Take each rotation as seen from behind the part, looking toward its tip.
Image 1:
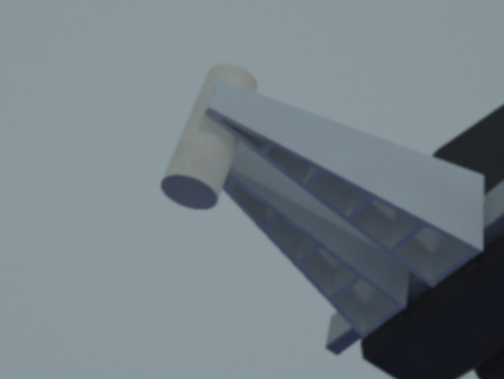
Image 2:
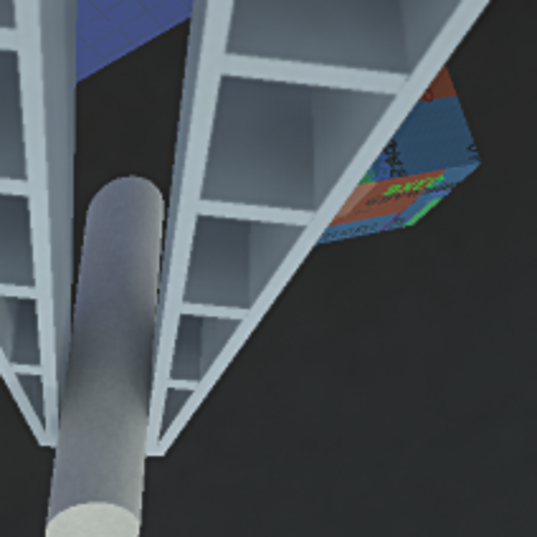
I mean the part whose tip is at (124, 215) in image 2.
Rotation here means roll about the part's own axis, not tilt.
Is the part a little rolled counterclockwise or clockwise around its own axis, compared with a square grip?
clockwise

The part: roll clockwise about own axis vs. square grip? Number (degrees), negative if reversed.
+18
